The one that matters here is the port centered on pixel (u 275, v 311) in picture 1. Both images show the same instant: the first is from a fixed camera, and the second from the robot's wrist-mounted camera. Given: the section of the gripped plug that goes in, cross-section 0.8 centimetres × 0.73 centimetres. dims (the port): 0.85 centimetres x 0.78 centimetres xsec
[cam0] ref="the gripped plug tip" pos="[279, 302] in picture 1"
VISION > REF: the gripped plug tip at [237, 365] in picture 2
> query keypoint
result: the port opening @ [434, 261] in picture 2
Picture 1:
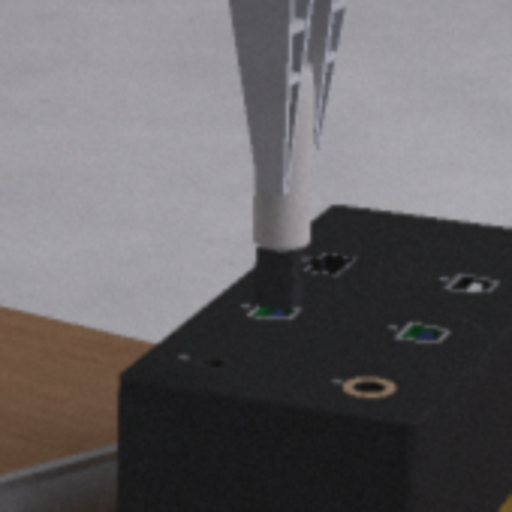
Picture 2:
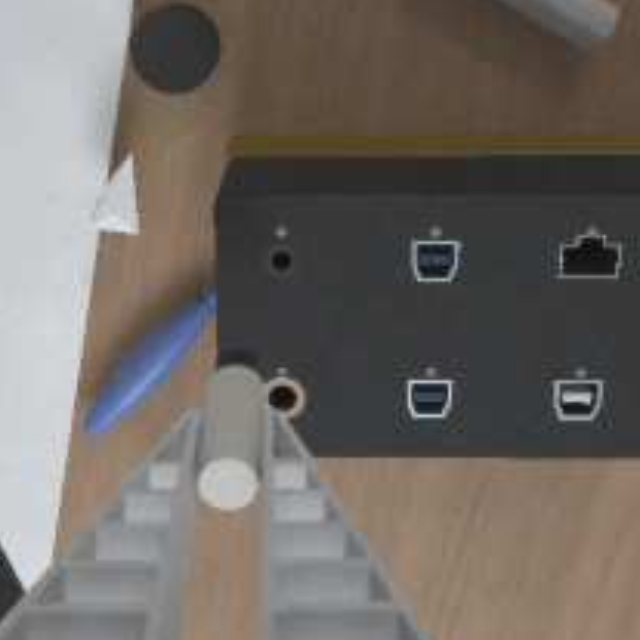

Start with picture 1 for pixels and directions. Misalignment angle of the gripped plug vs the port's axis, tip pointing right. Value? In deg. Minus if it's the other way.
-0.5
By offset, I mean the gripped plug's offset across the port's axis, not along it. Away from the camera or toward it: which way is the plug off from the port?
toward
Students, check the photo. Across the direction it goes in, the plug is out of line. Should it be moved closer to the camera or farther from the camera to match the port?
Farther
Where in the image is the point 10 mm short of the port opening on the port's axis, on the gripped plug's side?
[276, 265]
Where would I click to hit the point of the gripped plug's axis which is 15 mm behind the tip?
[281, 227]
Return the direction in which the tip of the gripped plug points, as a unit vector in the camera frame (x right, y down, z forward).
[-0.04, 0.99, 0.15]
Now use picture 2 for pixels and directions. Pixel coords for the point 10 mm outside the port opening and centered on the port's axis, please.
[441, 276]
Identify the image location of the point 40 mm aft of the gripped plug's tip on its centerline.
[229, 462]
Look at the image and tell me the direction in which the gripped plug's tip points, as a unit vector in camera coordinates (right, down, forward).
[0.00, -0.28, 0.96]
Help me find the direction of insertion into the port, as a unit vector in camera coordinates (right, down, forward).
[0.03, -0.28, 0.96]
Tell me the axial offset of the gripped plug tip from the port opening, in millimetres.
17.8 mm
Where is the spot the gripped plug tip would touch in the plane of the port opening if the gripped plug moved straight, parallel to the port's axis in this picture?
[242, 332]
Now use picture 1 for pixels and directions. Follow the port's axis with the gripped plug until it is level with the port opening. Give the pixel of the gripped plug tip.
[276, 390]
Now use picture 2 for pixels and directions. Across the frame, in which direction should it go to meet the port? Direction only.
right
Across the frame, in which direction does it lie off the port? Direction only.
left
